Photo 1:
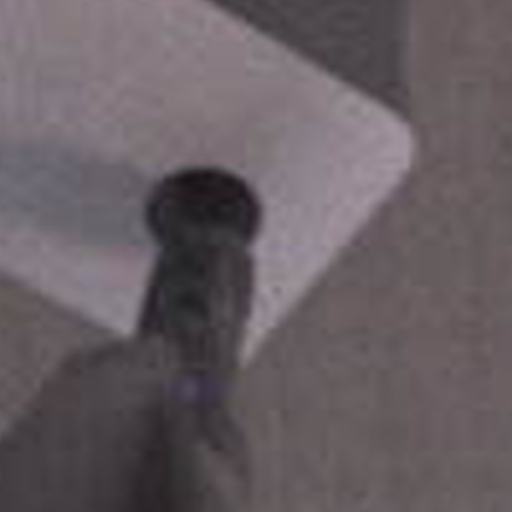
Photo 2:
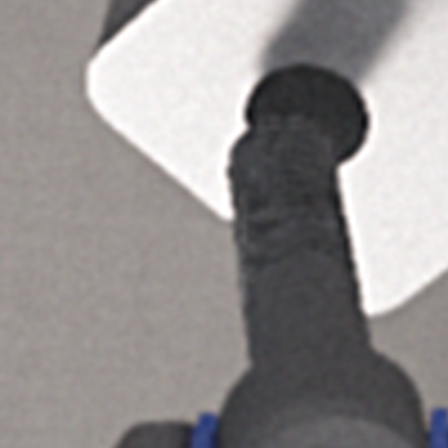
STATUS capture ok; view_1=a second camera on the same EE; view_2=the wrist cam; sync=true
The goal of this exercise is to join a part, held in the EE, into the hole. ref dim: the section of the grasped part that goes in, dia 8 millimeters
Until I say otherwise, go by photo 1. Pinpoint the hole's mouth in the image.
x=203, y=215
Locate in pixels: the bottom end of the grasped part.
x=205, y=269
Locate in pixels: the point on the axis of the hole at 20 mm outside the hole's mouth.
x=186, y=376
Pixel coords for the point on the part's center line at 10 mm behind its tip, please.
x=190, y=330
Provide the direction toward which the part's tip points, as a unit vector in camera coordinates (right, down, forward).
[0.03, -0.53, 0.85]
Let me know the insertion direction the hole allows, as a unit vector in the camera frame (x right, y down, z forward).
[-0.01, -0.66, 0.75]
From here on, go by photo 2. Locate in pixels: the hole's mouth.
x=307, y=119
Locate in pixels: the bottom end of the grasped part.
x=281, y=162
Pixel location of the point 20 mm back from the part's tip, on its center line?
x=308, y=335
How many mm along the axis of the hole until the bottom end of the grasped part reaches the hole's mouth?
5.2 mm
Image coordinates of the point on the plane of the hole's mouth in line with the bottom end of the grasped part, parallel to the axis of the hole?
x=287, y=121
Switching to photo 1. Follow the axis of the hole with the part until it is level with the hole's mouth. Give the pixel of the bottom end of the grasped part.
x=209, y=230
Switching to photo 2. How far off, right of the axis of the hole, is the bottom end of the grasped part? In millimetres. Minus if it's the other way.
-1.4
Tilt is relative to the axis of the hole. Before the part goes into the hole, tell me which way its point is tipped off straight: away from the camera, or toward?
Away
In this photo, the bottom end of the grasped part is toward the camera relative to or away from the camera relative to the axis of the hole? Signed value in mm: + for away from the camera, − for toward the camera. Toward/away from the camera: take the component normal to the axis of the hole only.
0.4
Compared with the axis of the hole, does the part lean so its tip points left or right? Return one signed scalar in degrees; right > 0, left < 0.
-9.3
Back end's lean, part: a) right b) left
a
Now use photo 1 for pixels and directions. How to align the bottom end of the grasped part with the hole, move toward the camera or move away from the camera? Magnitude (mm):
1.3 mm toward
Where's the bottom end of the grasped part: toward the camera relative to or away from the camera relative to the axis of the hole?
away
